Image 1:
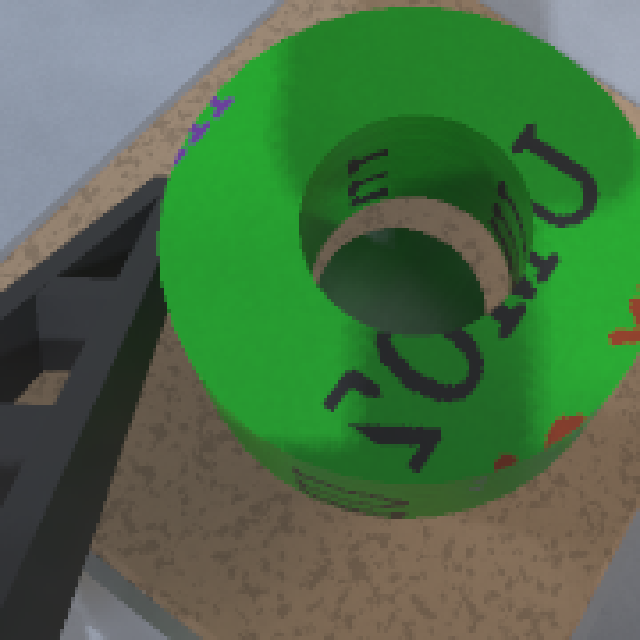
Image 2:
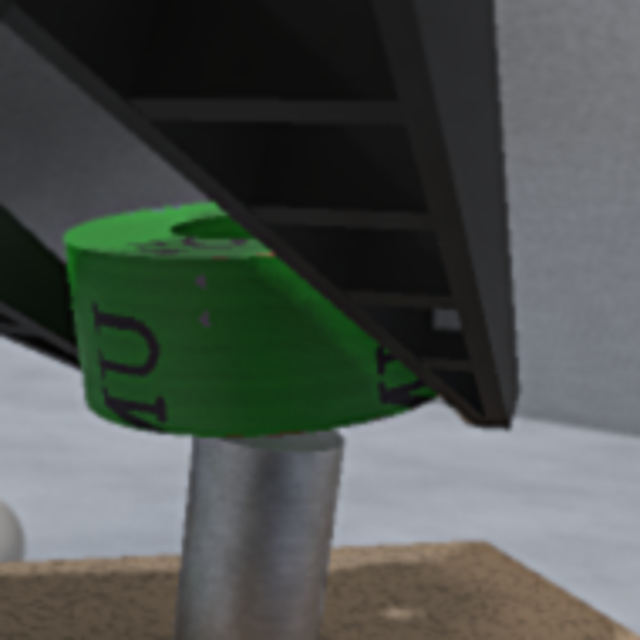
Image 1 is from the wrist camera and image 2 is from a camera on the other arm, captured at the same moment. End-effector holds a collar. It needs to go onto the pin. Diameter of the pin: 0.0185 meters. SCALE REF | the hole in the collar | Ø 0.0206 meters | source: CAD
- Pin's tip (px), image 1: [401, 305]
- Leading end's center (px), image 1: [411, 290]
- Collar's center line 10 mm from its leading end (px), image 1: [414, 257]
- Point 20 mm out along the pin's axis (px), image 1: [440, 217]
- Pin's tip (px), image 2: [270, 430]
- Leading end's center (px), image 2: [272, 387]
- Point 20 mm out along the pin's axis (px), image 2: [289, 269]
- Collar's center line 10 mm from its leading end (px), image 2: [265, 305]
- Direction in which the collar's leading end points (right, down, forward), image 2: [0.02, 0.93, 0.36]
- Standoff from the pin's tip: 5.6 mm
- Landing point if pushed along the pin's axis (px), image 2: [267, 431]
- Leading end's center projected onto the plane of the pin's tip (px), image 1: [401, 312]
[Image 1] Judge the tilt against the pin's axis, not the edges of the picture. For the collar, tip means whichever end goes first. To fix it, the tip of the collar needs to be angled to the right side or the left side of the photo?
It needs to be angled to the left side.
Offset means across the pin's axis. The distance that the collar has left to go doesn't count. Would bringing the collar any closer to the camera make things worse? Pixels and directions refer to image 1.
Yes
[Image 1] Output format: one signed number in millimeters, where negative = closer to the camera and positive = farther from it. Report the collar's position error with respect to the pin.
-0.8
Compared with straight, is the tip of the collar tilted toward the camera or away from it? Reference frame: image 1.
The tip is tilted 9.5° away from the camera.
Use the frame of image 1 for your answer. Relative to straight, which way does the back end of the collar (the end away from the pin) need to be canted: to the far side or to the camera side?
Far side
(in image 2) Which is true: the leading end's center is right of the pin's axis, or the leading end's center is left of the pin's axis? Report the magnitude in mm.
0.4 mm left
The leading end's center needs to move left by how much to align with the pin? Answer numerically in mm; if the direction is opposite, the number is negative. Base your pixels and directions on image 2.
-0.4
